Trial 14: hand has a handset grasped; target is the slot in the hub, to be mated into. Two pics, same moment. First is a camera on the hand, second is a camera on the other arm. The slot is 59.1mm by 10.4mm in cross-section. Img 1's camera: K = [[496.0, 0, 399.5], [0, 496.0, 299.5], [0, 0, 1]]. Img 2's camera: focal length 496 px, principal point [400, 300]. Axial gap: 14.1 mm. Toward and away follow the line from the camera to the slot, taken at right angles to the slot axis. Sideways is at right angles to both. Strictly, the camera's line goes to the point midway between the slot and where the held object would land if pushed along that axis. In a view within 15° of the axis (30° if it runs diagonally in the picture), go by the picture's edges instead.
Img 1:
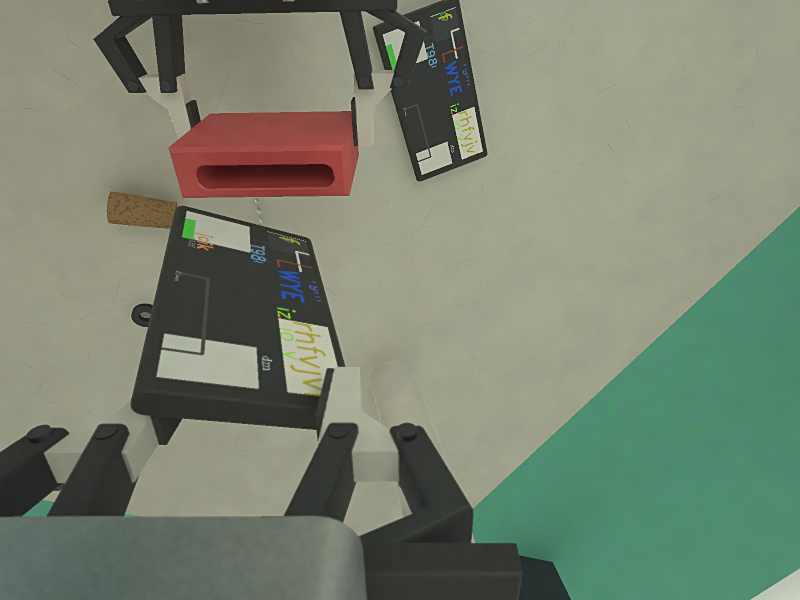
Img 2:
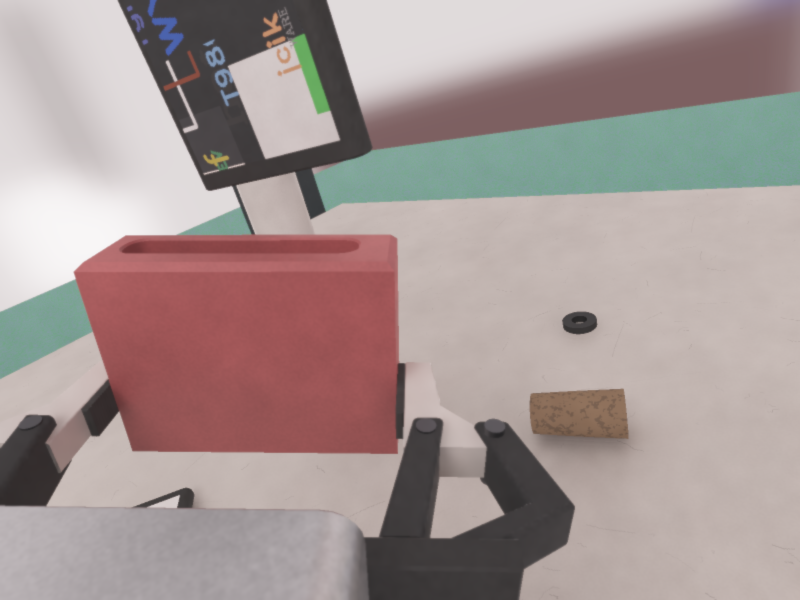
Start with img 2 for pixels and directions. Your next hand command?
Swing the handset's rear end 15° right and 5° to the near side, pivoting on its tip. Twist it 25° counterclockwise, as seen from its rear end. Move the handset 12.9 mm left and 15.1 mm to the near side. Then slide it straight in.
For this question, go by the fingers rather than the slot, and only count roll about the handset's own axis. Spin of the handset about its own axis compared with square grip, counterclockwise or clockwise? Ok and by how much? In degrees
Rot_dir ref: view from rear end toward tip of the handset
clockwise, 25°
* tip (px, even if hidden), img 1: [246, 230]
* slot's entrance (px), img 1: [264, 177]
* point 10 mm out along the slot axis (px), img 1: [259, 185]
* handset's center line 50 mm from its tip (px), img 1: [249, 293]
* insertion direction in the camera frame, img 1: [0.01, -0.57, 0.82]
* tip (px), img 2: [282, 172]
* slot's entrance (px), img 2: [241, 245]
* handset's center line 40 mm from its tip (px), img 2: [218, 8]
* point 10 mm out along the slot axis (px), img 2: [234, 206]
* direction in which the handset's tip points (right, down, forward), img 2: [0.29, 0.86, 0.42]
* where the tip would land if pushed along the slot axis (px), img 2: [288, 222]
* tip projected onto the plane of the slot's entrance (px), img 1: [254, 216]
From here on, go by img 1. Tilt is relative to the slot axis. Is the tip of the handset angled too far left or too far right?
Too far left
